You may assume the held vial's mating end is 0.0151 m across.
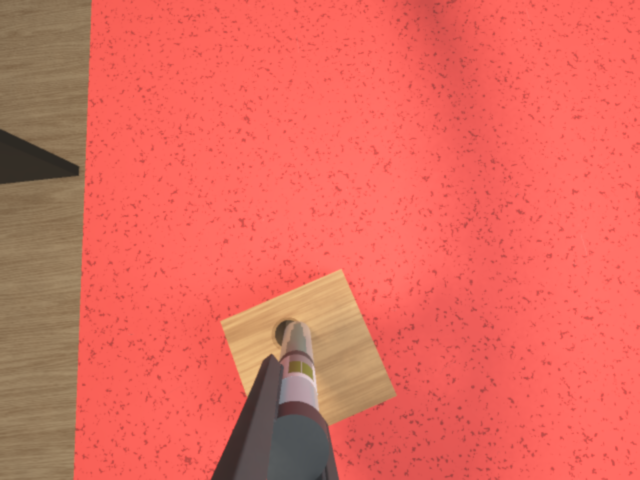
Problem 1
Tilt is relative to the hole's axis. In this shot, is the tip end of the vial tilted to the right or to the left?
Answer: It's tilted to the left.

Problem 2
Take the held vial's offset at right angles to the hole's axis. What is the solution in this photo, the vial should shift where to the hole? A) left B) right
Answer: A

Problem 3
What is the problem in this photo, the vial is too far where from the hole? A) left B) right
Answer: B

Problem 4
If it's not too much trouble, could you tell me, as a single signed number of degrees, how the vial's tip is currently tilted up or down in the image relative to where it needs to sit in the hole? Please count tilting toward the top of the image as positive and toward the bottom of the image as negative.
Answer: +8°
